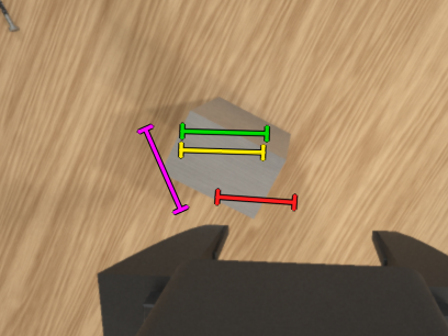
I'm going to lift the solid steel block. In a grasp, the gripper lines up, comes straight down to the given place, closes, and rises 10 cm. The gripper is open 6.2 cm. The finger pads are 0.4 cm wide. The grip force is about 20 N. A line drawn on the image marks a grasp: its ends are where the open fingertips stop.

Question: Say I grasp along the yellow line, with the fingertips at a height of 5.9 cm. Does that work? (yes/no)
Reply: no
